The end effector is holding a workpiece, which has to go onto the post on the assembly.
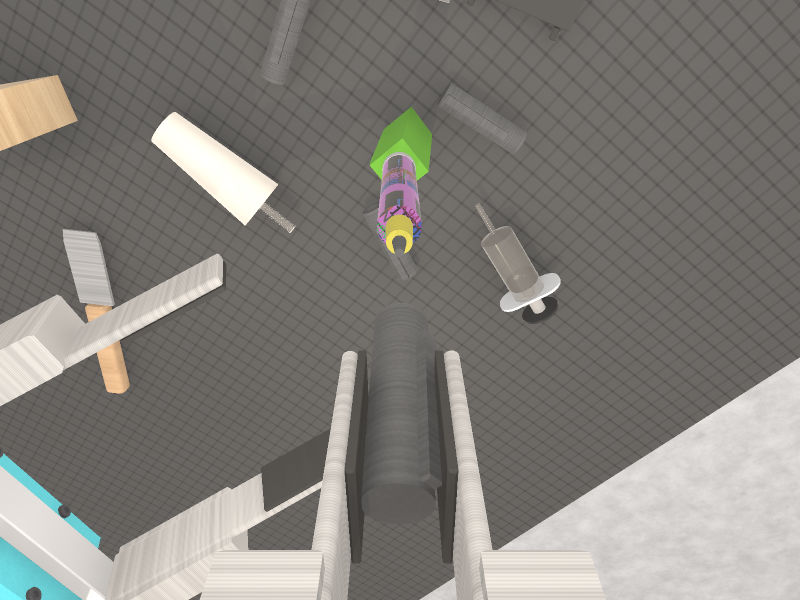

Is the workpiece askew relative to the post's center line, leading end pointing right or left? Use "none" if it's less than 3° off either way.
none

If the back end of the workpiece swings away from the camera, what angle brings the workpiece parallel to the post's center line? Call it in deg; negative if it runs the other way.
-11

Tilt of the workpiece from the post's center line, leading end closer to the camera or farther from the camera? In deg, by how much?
Closer, 11°

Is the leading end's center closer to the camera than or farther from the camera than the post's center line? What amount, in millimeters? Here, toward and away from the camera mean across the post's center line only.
Farther, 8 mm

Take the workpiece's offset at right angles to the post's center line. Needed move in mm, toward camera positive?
8 mm
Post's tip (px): (399, 253)
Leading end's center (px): (401, 322)
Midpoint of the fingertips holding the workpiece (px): (400, 392)
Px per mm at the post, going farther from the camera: 3.2
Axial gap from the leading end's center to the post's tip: 27 mm
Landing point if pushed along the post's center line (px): (400, 277)
